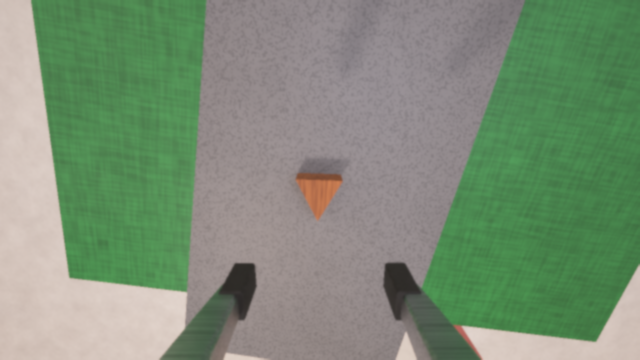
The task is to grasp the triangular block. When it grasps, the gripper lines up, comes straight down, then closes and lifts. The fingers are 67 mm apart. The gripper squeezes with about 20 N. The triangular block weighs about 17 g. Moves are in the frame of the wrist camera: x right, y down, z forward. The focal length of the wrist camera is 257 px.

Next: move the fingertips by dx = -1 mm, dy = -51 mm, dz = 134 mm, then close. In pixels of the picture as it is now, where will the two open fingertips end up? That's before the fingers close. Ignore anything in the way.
[286, 178] and [350, 178]

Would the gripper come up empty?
No.

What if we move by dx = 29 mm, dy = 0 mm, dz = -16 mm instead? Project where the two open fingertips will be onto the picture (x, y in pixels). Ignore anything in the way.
[309, 288] and [454, 288]

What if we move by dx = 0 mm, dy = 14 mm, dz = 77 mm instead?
[279, 257] and [360, 257]

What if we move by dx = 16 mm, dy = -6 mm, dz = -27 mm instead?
[278, 283] and [437, 283]

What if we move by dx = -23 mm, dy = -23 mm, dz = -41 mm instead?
[165, 253] and [347, 252]

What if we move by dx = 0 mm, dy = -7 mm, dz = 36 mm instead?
[269, 244] and [370, 244]

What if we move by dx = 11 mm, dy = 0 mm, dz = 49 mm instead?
[288, 250] and [381, 249]

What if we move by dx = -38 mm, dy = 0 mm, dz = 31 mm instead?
[208, 257] and [312, 257]
